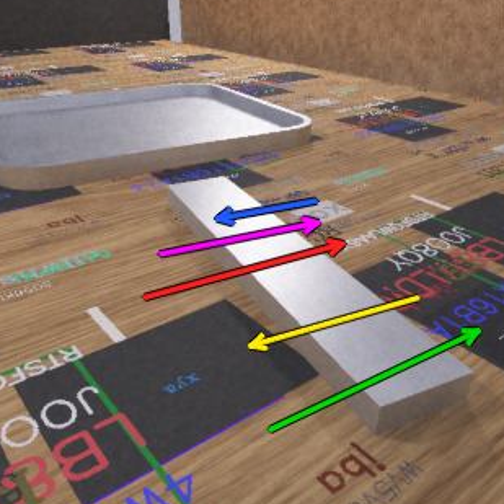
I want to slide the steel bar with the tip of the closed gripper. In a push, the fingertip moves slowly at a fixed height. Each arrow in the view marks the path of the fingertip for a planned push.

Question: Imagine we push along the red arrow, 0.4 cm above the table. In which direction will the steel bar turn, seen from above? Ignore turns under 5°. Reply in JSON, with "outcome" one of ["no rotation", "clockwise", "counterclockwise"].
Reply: {"outcome": "clockwise"}
